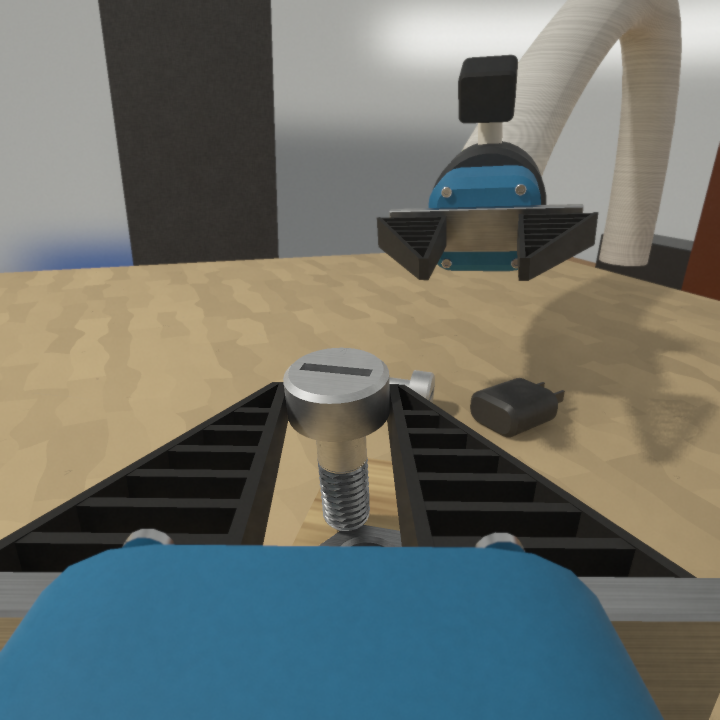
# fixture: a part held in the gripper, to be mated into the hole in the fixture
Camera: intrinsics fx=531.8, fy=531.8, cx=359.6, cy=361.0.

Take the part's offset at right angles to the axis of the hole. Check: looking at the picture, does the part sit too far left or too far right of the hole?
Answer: Too far left
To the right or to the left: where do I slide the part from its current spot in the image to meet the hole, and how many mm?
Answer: To the right, 6 mm
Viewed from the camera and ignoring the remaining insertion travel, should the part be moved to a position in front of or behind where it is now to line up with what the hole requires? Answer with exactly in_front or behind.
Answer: in_front
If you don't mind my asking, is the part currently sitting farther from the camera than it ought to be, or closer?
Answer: farther
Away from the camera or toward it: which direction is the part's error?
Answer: Away from the camera.
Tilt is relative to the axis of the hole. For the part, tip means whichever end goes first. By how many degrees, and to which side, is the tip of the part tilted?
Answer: 4° to the right
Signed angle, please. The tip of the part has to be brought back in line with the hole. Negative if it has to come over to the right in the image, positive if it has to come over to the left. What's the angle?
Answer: 4°
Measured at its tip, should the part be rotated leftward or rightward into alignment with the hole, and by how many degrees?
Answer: Leftward, 4°
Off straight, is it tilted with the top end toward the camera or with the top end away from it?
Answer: Top toward
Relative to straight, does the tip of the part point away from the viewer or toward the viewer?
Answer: away
